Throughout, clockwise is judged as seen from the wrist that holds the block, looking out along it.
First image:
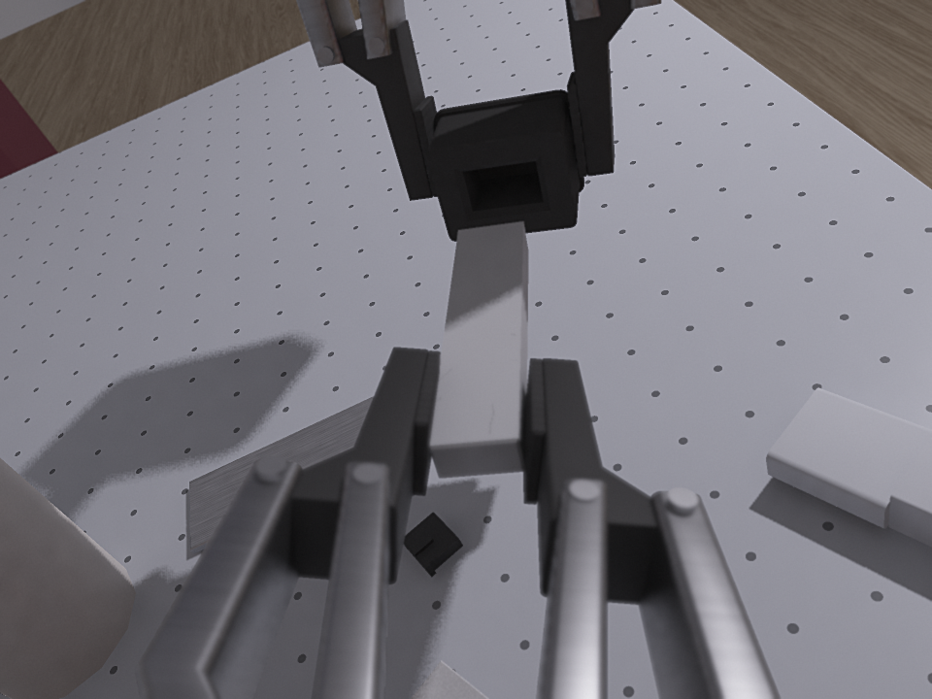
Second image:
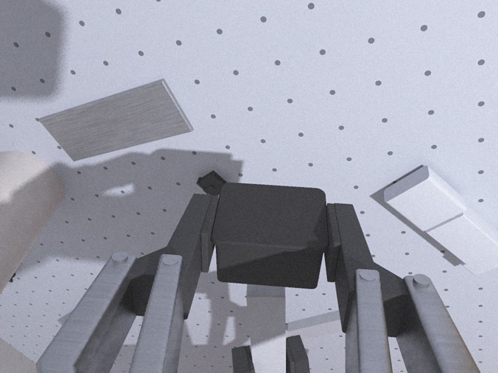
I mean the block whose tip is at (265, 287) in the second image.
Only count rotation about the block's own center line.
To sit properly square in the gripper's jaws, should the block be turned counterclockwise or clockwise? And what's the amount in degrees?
14 degrees clockwise
